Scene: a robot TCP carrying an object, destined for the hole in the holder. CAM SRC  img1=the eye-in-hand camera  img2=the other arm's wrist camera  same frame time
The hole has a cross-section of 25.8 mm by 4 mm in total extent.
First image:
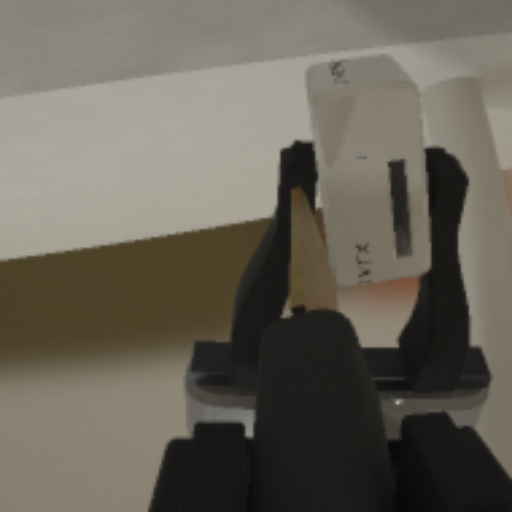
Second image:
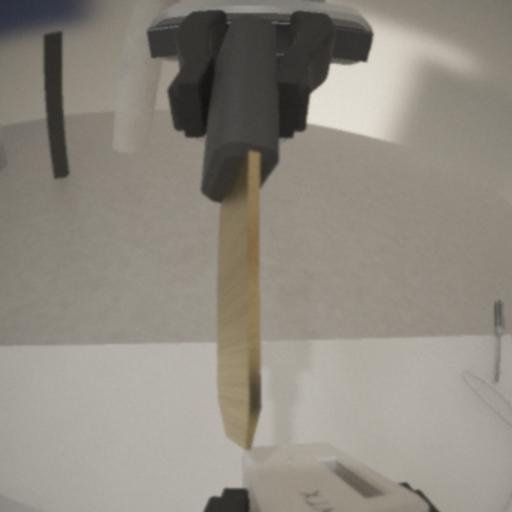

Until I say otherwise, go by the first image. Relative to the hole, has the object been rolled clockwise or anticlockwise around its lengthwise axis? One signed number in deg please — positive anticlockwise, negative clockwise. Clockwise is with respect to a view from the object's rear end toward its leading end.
11
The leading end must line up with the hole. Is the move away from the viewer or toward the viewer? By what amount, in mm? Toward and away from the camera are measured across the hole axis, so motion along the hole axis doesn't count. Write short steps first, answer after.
The first image: leading end at (312, 221), hole at (401, 211)
The second image: leading end at (237, 442), hole at (348, 473)
Let g be the gap along the axis, d the offset away from the first image's camera, and s the offset to the right in the first image
s ≈ -20.5 mm
In the first image it looks -5.1 mm out along the axis: 0.45 g + 0.88 d + 0.13 s = -5.1
In the second image it looks 5.3 mm out along the axis: 0.95 g - 0.27 d + 0.15 s = 5.3
Solving: g = 7.0 mm, d = -6.4 mm
=> away, 6.4 mm
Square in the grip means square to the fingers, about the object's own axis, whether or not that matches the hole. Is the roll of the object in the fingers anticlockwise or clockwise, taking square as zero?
anticlockwise
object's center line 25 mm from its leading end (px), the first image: (316, 275)
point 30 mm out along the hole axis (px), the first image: (424, 274)
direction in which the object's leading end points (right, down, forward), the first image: [0.06, -0.26, 0.96]
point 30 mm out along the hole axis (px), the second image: (346, 320)
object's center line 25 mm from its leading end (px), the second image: (234, 312)
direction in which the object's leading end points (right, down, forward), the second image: [0.02, 0.99, -0.12]
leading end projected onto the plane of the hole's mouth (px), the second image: (238, 477)
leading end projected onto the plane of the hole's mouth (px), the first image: (311, 208)
